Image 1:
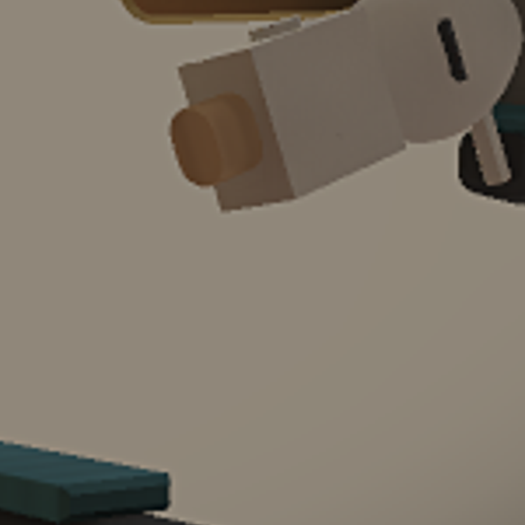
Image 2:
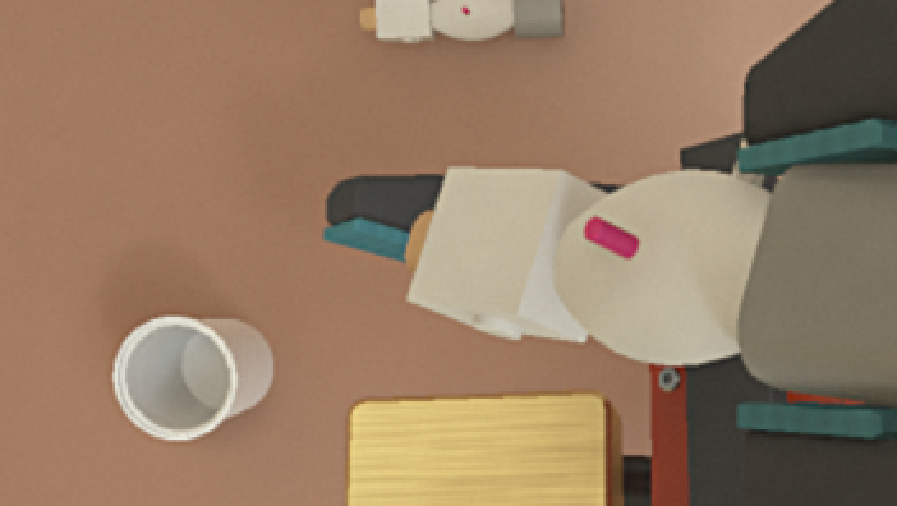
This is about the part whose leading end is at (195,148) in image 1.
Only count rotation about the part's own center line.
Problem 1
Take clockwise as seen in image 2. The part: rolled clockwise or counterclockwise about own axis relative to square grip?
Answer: clockwise

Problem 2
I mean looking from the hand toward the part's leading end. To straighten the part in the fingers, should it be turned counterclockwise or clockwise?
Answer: counterclockwise

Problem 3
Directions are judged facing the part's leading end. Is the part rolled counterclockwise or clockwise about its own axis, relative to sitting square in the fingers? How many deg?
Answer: 16.8° counterclockwise

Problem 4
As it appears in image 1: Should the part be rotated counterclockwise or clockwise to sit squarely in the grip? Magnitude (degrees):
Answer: 16.8° clockwise
